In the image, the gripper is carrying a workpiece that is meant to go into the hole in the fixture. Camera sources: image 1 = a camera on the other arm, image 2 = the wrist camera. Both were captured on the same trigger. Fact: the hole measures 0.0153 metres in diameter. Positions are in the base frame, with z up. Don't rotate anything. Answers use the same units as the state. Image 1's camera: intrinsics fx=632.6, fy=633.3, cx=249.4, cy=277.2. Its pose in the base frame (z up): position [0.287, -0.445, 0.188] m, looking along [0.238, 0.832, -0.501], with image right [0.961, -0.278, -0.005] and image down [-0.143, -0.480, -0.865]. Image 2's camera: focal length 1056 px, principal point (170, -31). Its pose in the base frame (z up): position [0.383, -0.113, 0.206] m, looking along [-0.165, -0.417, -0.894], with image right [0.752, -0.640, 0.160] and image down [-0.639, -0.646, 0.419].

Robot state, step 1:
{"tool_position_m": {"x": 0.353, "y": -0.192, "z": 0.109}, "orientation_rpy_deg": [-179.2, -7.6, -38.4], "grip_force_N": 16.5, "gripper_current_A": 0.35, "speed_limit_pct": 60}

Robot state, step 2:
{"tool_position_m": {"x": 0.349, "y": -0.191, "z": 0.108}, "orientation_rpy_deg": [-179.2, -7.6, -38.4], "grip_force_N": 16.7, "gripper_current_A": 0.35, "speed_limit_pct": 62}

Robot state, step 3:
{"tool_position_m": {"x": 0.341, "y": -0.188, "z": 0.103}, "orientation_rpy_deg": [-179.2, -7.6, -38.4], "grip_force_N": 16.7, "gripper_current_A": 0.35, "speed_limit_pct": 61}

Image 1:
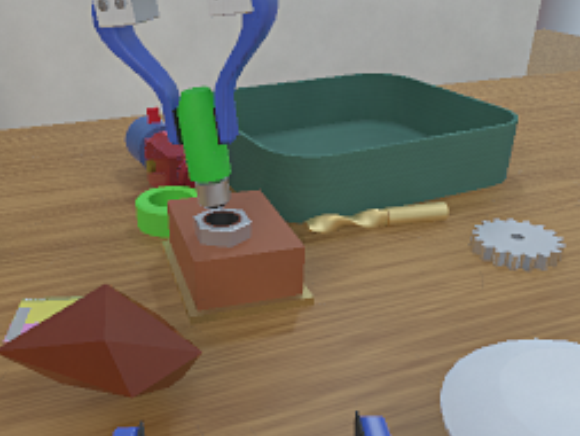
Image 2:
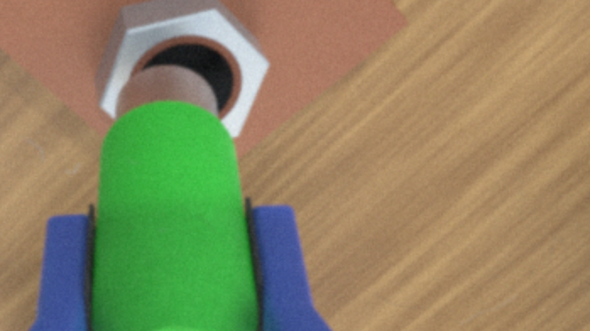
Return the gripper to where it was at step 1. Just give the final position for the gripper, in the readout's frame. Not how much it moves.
{"x": 0.353, "y": -0.192, "z": 0.109}
